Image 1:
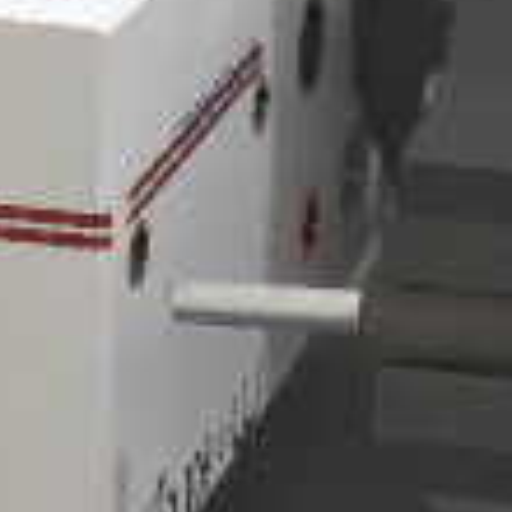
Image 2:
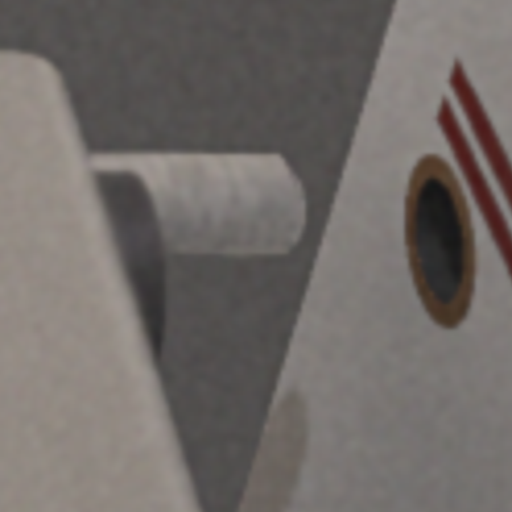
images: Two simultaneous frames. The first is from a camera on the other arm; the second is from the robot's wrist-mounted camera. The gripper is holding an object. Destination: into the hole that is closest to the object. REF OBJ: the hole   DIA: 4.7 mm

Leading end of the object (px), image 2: (291, 204)
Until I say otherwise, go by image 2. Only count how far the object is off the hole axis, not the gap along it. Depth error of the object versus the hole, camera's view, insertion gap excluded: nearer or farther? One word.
farther
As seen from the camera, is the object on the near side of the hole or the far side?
far
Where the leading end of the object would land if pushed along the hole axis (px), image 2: (389, 206)
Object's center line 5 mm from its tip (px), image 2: (174, 203)
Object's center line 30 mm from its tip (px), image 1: (501, 321)
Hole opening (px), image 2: (439, 240)
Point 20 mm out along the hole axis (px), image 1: (354, 275)
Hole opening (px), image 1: (138, 252)
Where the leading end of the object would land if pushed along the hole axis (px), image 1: (125, 296)
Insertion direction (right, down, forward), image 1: [-0.99, -0.11, 0.09]
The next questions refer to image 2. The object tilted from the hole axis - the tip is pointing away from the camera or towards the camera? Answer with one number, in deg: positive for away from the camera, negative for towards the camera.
3
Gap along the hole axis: 4.1 mm
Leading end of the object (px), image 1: (170, 301)
